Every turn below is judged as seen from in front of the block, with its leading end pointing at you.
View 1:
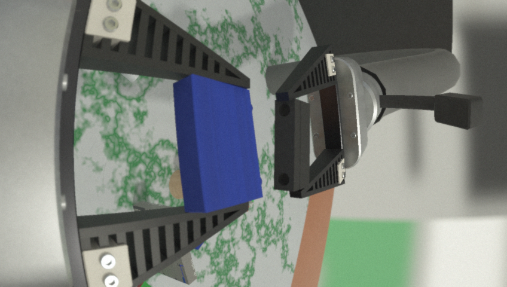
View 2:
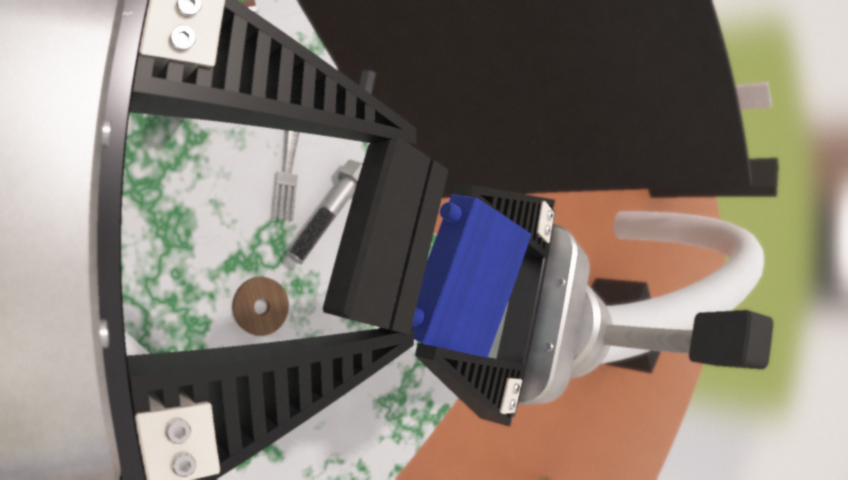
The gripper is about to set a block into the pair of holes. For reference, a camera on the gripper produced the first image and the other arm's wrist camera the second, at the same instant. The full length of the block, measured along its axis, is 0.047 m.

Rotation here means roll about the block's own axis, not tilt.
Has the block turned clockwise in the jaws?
Yes
